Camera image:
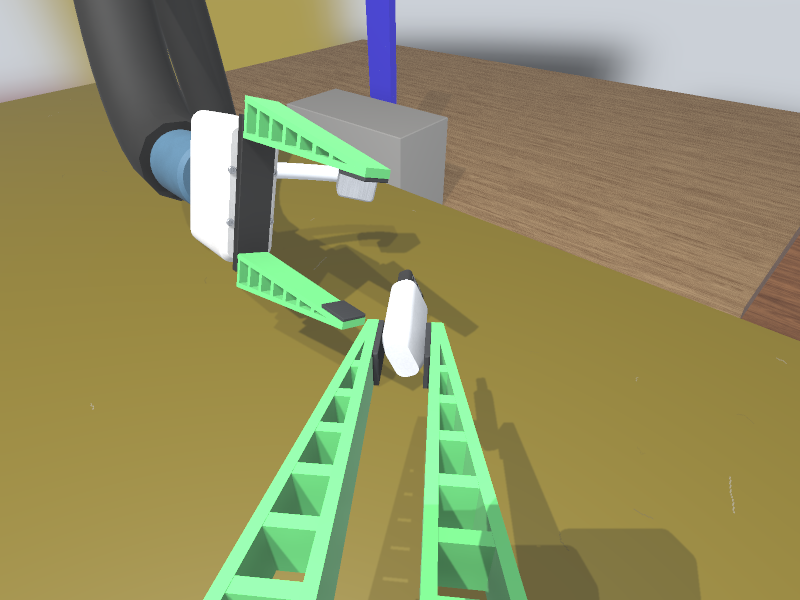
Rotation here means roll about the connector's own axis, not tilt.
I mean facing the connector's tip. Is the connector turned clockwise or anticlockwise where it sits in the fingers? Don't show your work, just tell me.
Clockwise
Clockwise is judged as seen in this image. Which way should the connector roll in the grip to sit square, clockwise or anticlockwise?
Clockwise
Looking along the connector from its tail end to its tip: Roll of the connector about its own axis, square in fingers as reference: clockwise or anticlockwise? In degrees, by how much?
Anticlockwise, 24°
